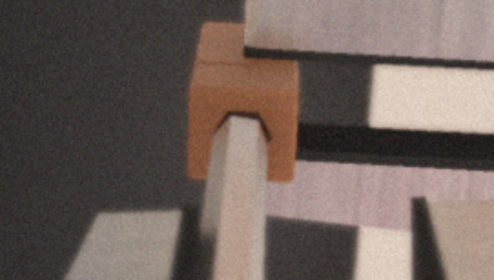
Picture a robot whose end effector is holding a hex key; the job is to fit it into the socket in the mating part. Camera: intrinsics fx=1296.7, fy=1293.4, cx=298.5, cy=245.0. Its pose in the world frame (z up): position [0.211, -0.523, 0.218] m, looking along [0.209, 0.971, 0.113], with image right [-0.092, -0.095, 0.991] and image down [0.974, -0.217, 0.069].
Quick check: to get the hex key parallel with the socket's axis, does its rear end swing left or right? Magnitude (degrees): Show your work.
Tip at (240, 139)
20 mm back along its center line: (233, 226)
If it were straight, that would be at (233, 226)
The difference has a component of 0.0 px left
At about 12.37 px/mm, that's 0.0 / 12.37 = 0.0 mm
Its rear end leans asin(0.0 / 20) = 0° that way
Answer: 0 deg
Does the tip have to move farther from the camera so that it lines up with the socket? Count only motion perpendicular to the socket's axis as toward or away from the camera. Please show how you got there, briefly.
Tip at (240, 139), socket at (242, 136)
Gap along the axis ≈ 4.6 mm
Pushed straight in, it lands at (241, 122)
Its miss has a component of 13.4 px closer to the camera
Scale that way ≈ 9.55 px/mm
Offset = 13.4 / 9.55 = 1.4 mm
Answer: Yes
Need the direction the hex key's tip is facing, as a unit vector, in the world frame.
[-0.23, 0.97, 0.06]
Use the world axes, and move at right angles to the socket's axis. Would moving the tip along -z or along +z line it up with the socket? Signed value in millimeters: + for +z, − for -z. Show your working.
Move right ≈ 0.2 mm, along [0.00, -0.06, 1.00]
Move farther from the camera ≈ 1.4 mm, along [0.97, 0.23, 0.02]
z: 0.2 × 1.0 + 1.4 × 0.02 = 0.2 mm
Answer: 0.2
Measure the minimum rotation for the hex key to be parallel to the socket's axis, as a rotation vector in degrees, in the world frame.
[0, 0, 0]
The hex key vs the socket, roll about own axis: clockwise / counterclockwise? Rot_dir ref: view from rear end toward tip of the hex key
Clockwise
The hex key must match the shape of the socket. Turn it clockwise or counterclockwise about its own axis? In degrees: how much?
9 deg counterclockwise
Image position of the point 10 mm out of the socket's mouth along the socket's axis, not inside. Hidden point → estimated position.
(239, 174)
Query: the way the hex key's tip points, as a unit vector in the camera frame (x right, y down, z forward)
[-0.01, -0.43, 0.90]
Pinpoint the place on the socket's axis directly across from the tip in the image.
(240, 153)
